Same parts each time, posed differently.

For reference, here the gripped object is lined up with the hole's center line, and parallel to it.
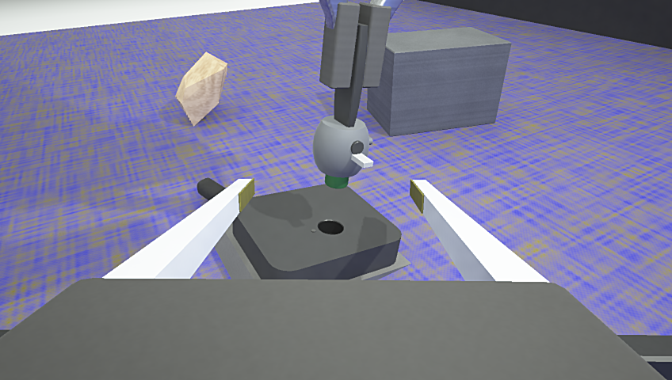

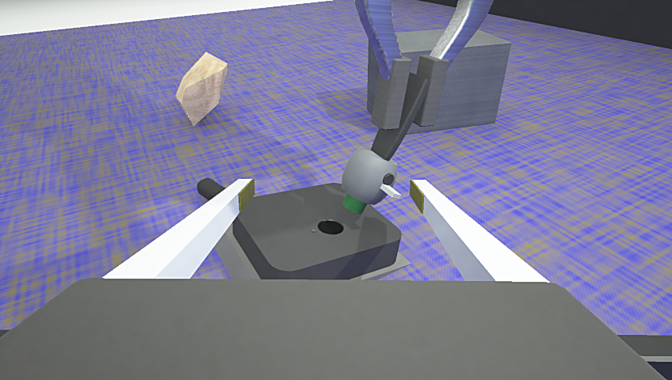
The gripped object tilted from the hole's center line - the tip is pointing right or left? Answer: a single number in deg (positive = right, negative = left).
-18
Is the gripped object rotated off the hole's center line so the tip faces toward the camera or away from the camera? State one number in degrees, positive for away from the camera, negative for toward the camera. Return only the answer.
-12
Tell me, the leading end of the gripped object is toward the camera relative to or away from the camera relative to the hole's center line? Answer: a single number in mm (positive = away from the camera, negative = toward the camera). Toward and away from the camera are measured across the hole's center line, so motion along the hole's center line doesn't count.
+5.7
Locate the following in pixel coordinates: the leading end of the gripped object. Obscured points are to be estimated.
(352, 208)
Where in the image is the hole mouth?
(330, 226)
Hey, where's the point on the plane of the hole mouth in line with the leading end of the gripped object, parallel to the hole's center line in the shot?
(350, 222)

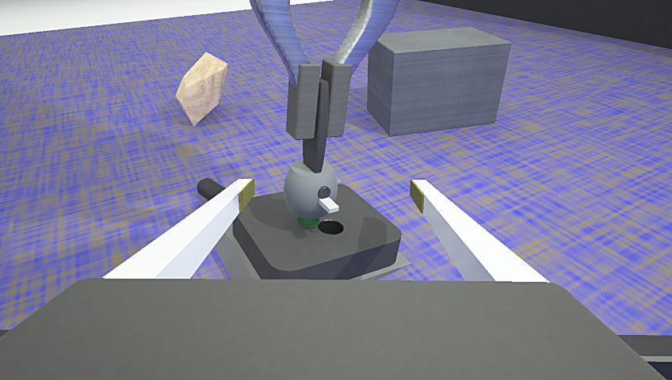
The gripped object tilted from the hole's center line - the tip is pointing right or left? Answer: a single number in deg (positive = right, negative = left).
+1
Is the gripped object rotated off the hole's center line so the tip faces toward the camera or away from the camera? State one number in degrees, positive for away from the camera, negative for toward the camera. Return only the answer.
+1
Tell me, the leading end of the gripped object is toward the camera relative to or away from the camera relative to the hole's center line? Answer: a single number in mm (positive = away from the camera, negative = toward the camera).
-0.4
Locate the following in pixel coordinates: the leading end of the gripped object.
(308, 222)
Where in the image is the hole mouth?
(330, 226)
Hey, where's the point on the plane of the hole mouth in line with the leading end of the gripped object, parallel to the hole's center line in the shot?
(308, 225)

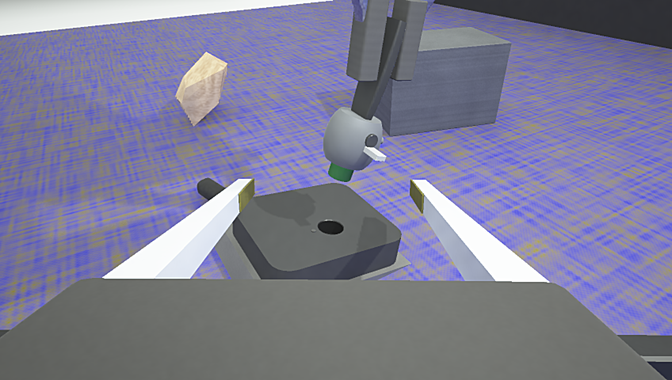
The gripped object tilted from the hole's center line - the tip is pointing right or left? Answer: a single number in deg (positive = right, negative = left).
-12
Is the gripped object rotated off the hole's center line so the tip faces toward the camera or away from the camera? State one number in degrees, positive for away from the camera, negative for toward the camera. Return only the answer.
-6
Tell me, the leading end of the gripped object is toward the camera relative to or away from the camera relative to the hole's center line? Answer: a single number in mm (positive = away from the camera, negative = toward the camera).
-1.5
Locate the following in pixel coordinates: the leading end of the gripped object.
(339, 176)
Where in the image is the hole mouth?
(330, 226)
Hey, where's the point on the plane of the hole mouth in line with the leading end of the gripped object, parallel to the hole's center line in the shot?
(332, 228)
